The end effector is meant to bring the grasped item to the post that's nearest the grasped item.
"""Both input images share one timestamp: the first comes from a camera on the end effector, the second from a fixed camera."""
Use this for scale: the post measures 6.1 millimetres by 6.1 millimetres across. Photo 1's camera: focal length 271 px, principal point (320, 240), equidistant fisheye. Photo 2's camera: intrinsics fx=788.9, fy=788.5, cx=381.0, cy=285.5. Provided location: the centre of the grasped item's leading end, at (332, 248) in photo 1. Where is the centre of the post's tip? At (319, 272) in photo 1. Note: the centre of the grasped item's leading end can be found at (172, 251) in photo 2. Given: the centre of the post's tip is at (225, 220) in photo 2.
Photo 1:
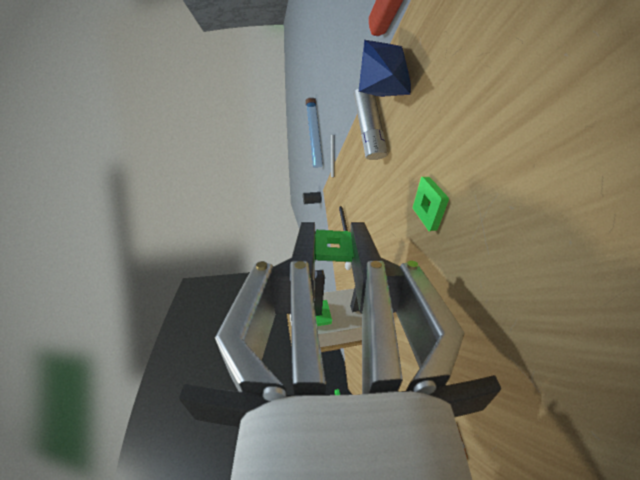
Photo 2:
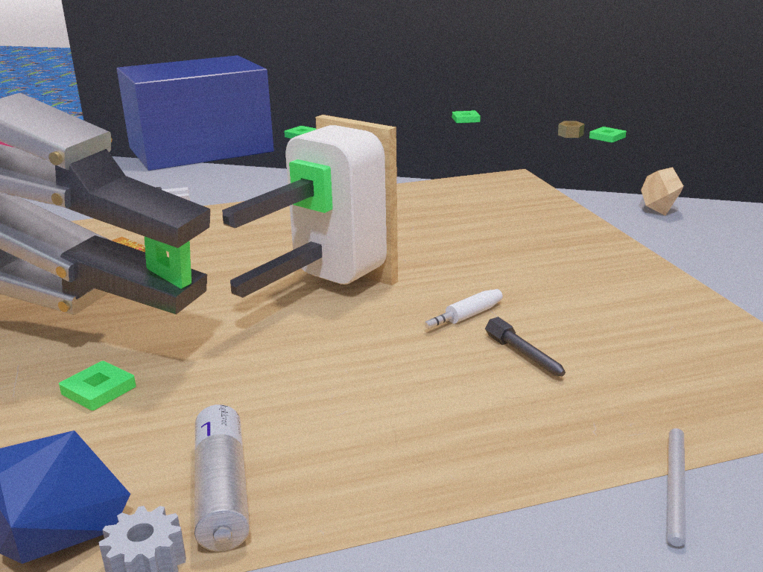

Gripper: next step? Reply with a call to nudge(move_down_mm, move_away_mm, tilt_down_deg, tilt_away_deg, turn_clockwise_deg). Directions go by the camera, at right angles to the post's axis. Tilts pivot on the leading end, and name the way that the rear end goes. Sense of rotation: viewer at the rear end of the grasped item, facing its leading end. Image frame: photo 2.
nudge(-3.3, -5.8, -3, -1, -11)
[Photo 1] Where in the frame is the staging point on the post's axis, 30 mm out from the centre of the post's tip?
(321, 234)
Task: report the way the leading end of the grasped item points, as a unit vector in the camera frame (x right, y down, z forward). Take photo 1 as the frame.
[-0.09, 0.73, 0.68]
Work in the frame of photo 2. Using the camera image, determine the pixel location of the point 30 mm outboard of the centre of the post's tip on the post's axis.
(161, 246)
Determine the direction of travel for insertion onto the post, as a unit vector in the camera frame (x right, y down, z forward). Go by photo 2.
[0.60, -0.36, 0.71]
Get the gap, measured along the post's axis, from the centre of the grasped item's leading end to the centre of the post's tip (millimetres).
22.8
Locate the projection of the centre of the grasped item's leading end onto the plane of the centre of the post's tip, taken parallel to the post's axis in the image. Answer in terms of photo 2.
(220, 232)
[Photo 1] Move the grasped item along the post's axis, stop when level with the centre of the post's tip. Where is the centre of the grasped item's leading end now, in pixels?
(329, 275)
